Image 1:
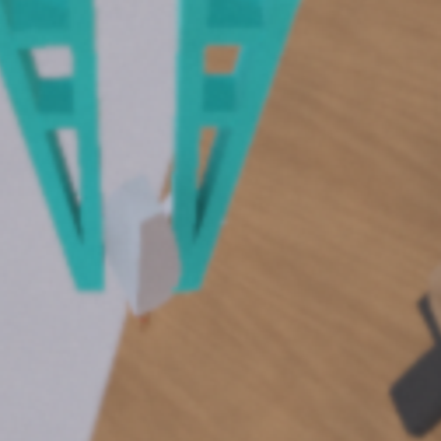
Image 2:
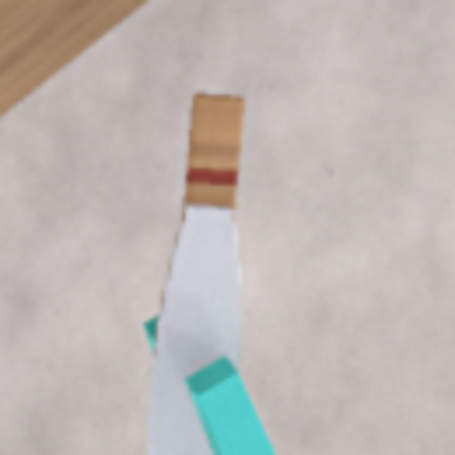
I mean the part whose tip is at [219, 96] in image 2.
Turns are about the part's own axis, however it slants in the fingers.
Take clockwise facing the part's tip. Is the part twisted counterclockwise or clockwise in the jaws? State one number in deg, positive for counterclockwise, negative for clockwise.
-26
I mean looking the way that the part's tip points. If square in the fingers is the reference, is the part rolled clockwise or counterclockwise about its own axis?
Counterclockwise
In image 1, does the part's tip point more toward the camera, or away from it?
Away
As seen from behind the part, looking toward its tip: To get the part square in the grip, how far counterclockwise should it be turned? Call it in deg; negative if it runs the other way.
-26
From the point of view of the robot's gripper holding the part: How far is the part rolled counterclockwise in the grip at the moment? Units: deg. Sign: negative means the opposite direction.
26
